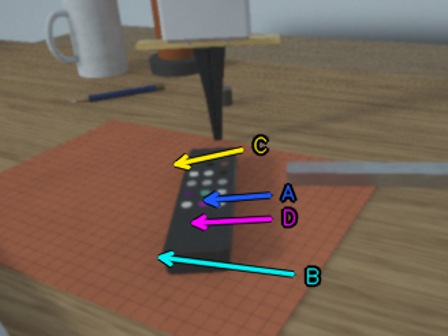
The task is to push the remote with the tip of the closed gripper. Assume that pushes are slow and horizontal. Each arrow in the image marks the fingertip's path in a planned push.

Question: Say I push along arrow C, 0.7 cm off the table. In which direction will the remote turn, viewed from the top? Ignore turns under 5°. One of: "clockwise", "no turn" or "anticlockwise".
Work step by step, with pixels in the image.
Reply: The push goes from (241, 150) to (176, 164).
In the image, it goes mostly left.
The center of mass is at (206, 199).
The push's line passes above the center of mass.
Pushing left, above the center of mass, turns it counterclockwise.
Answer: anticlockwise
